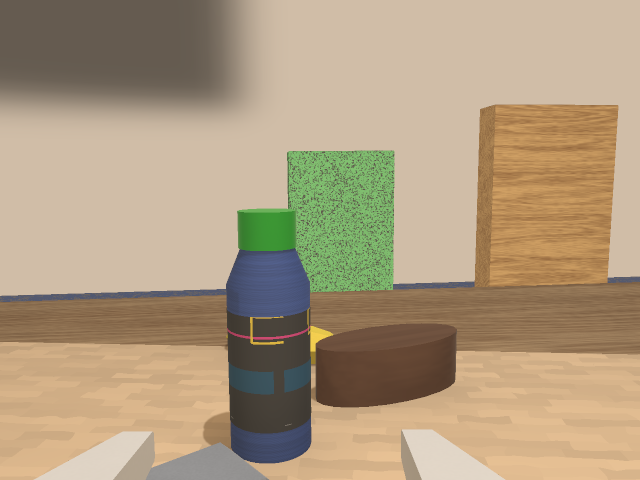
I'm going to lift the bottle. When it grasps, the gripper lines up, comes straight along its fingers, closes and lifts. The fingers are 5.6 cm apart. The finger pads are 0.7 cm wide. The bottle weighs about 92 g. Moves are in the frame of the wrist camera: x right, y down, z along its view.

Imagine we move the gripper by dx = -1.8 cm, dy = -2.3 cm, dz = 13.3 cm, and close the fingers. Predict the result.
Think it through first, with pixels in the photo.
Open fingertips: (204, 288) and (321, 287)
Their height above the table: 8.0 cm
Way in: clear.
The fingers overlap it by 1.6 cm from their tips.
Width at the pads: 3.8 cm
Once gripped, the pads press on it about 10° from head-on.
Weight: about 92 g
Center of mass: (269, 341)
The pads can hold that.
Answer: It's held firmly, and lifts cleanly.

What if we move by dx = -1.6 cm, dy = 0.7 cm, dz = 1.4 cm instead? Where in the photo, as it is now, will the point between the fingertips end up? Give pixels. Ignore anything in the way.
(220, 449)

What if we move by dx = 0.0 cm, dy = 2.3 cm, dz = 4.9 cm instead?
(290, 455)

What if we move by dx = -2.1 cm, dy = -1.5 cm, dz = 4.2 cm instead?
(219, 343)

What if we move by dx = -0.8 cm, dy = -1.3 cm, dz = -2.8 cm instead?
(221, 432)

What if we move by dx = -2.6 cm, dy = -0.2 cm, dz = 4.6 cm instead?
(206, 380)

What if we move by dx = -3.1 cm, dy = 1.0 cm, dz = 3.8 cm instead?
(183, 428)
